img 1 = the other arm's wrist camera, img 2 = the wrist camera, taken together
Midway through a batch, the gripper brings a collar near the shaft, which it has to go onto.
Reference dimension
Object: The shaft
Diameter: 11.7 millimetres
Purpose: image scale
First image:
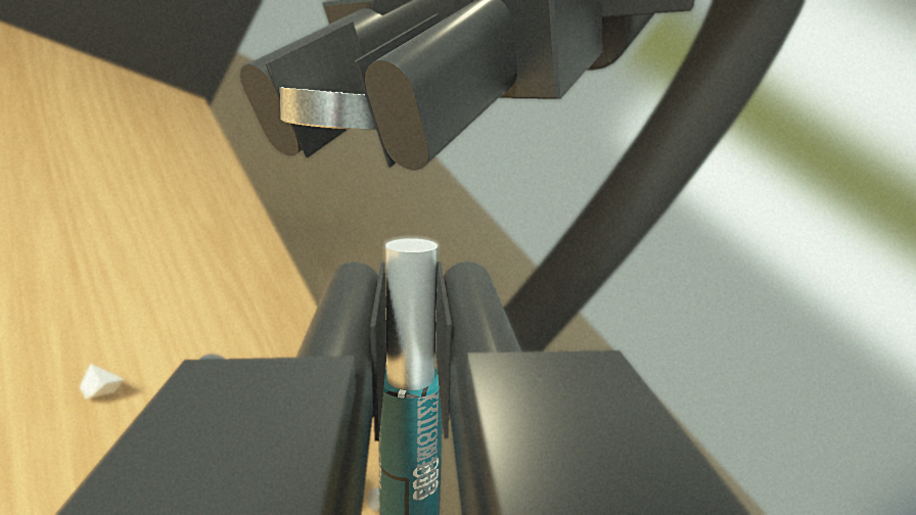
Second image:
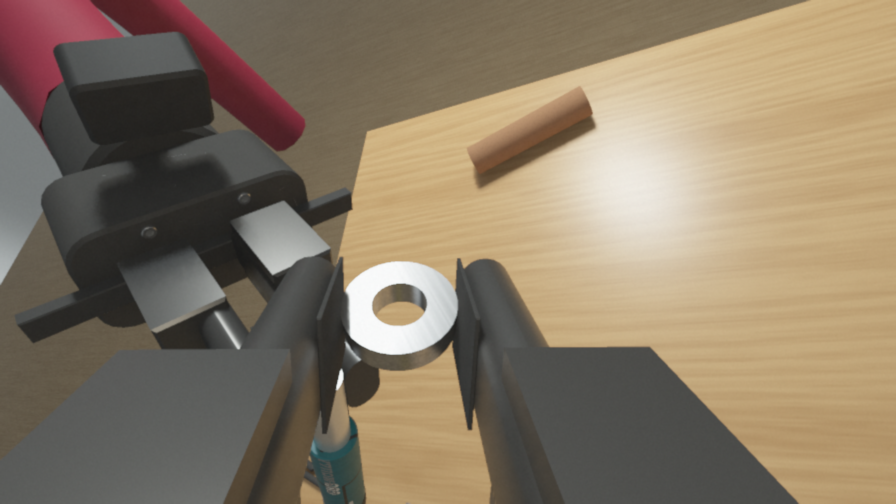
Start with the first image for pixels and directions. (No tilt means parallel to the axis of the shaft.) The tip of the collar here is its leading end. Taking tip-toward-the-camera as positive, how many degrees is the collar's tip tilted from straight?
-1.7 degrees
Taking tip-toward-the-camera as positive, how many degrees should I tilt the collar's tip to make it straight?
1.7 degrees
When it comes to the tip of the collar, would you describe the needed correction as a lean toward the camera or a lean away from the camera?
Toward
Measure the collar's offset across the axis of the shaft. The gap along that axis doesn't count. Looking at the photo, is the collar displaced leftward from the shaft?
Yes
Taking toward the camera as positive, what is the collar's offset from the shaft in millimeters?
-14.6 mm
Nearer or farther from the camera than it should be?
farther
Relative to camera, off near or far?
Far
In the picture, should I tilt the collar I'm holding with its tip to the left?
No
